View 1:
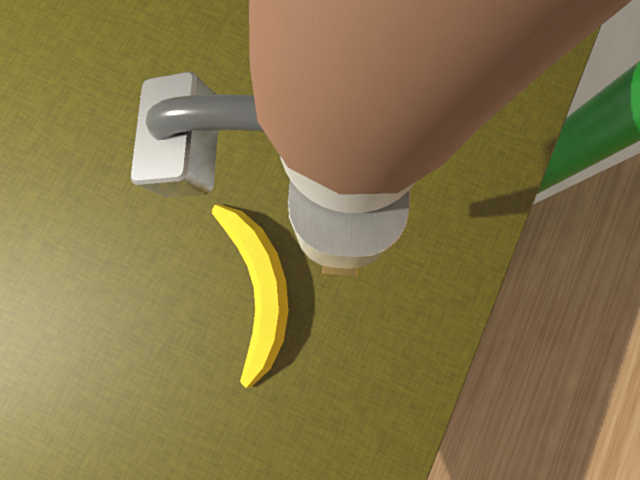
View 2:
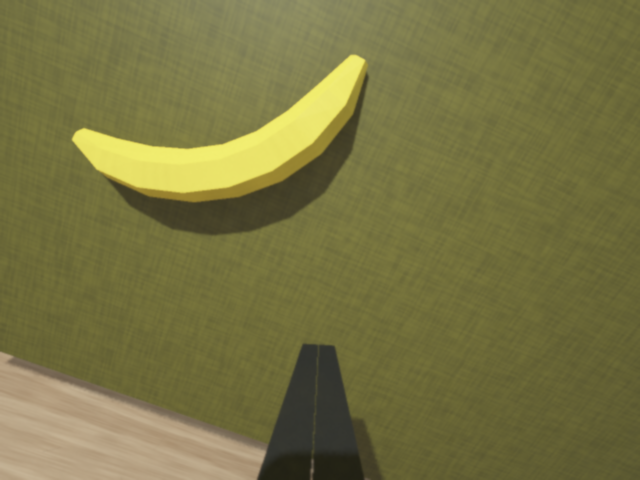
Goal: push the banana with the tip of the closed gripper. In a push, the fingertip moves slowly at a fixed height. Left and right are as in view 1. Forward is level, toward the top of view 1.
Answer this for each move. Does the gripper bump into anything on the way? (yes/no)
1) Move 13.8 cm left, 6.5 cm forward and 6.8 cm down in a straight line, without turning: no
